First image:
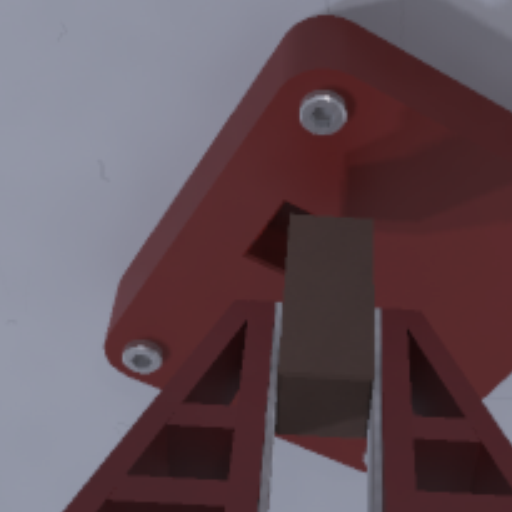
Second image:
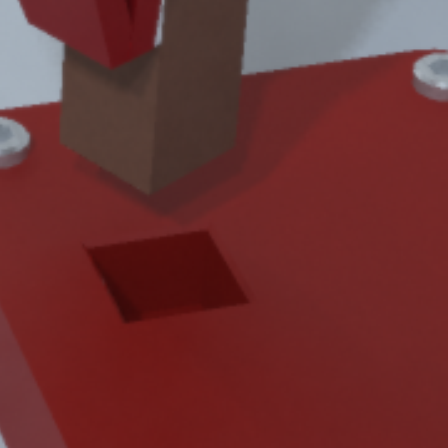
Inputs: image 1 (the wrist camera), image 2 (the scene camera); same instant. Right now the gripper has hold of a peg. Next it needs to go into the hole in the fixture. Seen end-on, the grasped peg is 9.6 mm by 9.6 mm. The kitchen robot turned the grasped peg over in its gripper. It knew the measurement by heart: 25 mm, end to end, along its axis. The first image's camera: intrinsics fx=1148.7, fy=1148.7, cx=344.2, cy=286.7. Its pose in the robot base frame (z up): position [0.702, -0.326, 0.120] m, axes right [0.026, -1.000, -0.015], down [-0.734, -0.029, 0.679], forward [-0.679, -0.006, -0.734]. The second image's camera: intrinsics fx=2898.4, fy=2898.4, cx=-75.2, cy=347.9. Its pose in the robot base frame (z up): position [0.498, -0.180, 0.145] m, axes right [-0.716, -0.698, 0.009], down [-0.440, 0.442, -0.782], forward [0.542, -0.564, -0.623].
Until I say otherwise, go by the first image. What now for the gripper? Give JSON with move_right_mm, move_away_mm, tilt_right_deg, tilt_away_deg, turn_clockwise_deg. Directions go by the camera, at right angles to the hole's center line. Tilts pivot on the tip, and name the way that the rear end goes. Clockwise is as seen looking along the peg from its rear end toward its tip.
{"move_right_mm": -3.6, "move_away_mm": 6.0, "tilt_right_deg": 0, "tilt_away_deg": 0, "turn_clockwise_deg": 28}
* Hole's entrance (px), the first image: [300, 246]
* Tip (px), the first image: [329, 246]
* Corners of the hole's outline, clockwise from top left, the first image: [285, 203], [354, 237], [313, 286], [246, 255]
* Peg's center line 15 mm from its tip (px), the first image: [326, 337]
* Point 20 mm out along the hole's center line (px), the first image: [292, 362]
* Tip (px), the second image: [146, 148]
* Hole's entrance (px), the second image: [168, 271]
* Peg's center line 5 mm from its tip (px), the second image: [150, 94]
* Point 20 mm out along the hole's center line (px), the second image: [185, 50]
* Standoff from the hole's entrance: 6.7 mm
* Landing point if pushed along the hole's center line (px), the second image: [141, 218]
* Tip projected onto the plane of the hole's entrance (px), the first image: [330, 210]
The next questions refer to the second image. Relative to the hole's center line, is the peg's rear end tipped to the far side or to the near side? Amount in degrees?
0 degrees
